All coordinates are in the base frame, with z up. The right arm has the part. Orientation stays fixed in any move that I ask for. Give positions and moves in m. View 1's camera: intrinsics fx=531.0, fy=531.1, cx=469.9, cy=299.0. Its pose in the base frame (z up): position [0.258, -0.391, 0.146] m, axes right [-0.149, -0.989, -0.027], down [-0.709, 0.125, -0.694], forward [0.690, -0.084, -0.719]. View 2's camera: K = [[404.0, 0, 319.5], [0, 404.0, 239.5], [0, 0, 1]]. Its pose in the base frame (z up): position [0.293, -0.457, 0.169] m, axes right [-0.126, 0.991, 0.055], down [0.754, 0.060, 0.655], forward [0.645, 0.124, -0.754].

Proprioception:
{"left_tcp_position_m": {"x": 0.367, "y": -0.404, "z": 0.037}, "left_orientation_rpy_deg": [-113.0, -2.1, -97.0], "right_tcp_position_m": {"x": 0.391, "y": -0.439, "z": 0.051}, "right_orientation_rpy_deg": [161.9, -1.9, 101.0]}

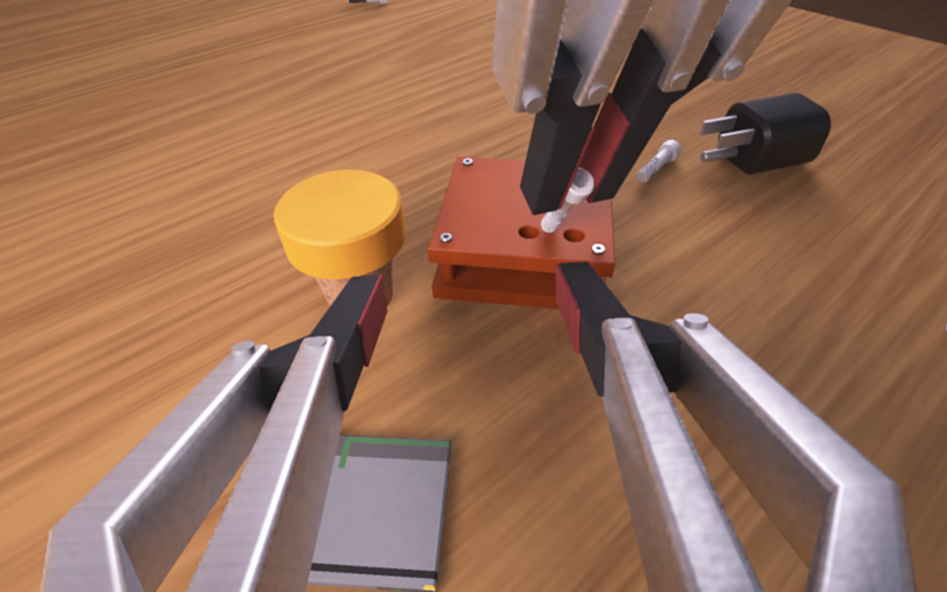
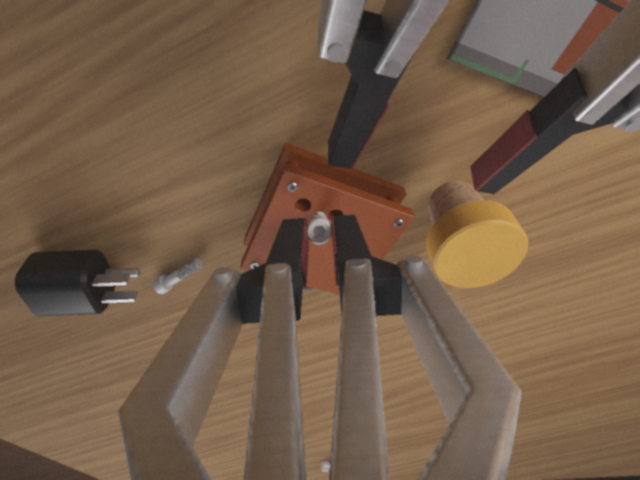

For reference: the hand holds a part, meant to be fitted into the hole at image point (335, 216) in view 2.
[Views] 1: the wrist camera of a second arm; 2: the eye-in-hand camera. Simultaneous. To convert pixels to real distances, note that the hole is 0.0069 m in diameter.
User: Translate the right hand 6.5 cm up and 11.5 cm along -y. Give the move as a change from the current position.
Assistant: {"x": 0.000, "y": -0.115, "z": 0.065}
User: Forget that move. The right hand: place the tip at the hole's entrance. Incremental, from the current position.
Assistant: {"x": -0.001, "y": 0.007, "z": -0.001}
